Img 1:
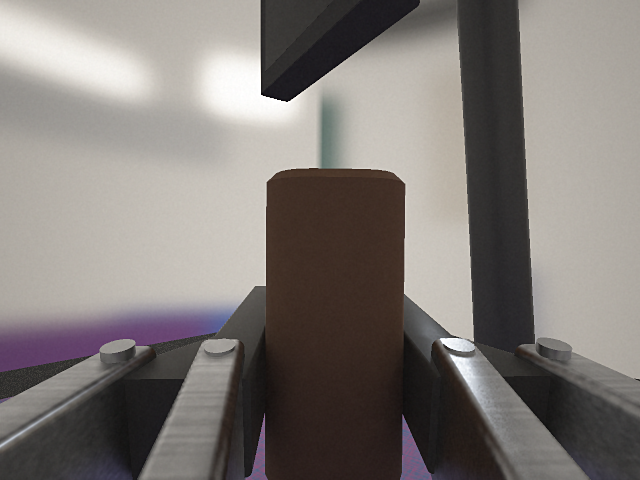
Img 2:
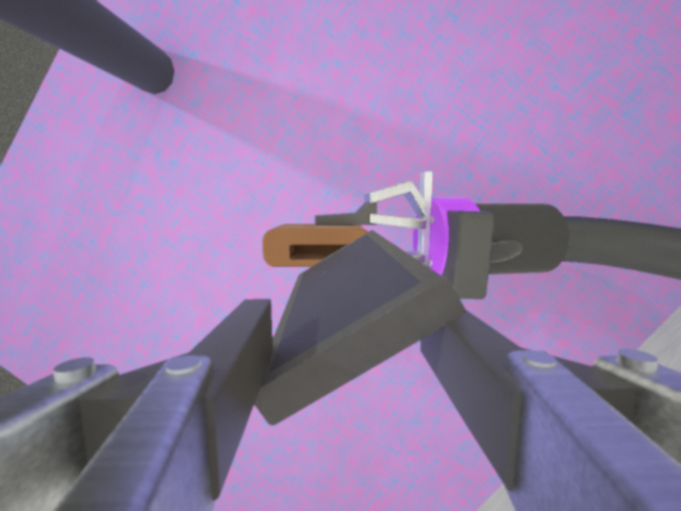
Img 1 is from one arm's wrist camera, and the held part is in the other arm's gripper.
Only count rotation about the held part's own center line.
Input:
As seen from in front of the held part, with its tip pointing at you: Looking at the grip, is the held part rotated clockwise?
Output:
yes
